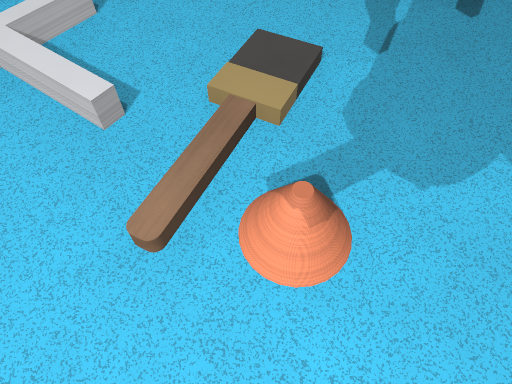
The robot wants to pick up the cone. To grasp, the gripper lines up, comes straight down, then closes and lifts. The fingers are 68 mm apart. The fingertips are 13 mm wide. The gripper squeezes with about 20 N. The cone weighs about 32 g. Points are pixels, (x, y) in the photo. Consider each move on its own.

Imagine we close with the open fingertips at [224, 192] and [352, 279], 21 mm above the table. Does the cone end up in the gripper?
No.

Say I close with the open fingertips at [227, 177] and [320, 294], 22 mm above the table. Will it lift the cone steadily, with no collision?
No.

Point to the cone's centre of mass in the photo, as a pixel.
[297, 221]
